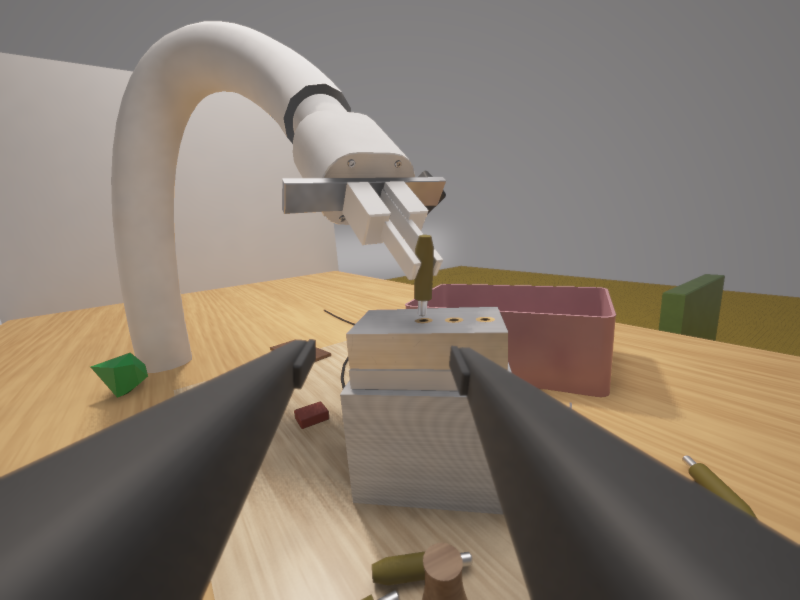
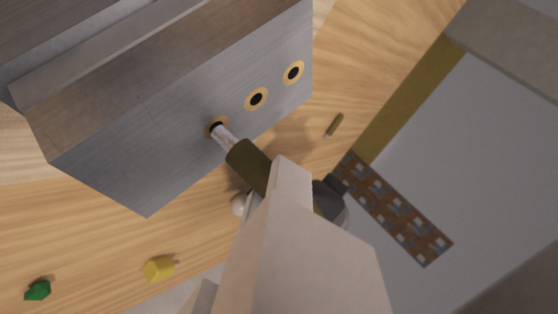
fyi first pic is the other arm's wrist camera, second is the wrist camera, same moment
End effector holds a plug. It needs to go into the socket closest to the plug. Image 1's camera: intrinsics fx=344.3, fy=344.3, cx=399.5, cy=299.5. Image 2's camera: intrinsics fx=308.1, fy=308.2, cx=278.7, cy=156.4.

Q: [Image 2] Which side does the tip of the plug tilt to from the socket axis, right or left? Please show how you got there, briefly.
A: Tip at (215, 129)
20 mm back along its center line: (256, 168)
If it were straight, that would be at (250, 169)
The difference has a component of 5.2 px right
At about 3.14 px/mm, that's 5.2 / 3.14 = 1.7 mm
Its back end leans asin(1.7 / 20) = 5° that way, so its tip points left
=> left

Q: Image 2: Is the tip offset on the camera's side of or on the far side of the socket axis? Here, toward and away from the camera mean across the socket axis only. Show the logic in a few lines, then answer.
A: Image 2: tip at (215, 129), socket at (216, 127)
Image 1: tip at (422, 315), socket at (423, 320)
Let g be the gap along the axis, d the offset away from image 2's camera, and s the offset to the right in image 2
s ≈ -0.7 mm
In image 2 it looks 0.5 mm out along the axis: 0.82 g + 0.58 d = 0.5
In image 1 it looks 3.4 mm out along the axis: 0.96 g - 0.29 d + 0.01 s = 3.4
Solving: g = 2.7 mm, d = -2.9 mm
=> camera's side

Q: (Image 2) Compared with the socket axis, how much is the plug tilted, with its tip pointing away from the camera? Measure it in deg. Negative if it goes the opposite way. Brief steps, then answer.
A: Tip at (215, 129)
20 mm back along its center line: (256, 168)
If it were straight, that would be at (250, 169)
The difference has a component of 3.8 px away from the camera
At about 1.32 px/mm, that's 3.8 / 1.32 = 2.9 mm
Its back end leans asin(2.9 / 20) = 8° that way, so its tip points towards the camera
=> -8

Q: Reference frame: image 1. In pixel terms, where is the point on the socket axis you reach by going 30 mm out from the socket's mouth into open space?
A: (420, 270)

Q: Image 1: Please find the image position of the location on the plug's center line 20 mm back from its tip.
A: (423, 283)

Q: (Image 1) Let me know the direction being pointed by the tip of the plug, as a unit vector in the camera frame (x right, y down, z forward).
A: [-0.01, 0.93, 0.37]

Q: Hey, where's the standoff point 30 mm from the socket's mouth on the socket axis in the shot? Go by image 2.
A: (268, 187)

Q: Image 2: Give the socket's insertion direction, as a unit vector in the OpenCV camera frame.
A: [-0.63, -0.67, 0.40]

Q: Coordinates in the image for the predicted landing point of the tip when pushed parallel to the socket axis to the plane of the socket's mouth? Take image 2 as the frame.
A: (211, 124)

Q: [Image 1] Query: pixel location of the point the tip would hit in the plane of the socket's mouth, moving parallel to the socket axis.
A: (422, 319)

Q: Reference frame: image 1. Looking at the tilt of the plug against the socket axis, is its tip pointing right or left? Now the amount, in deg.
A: 5° left
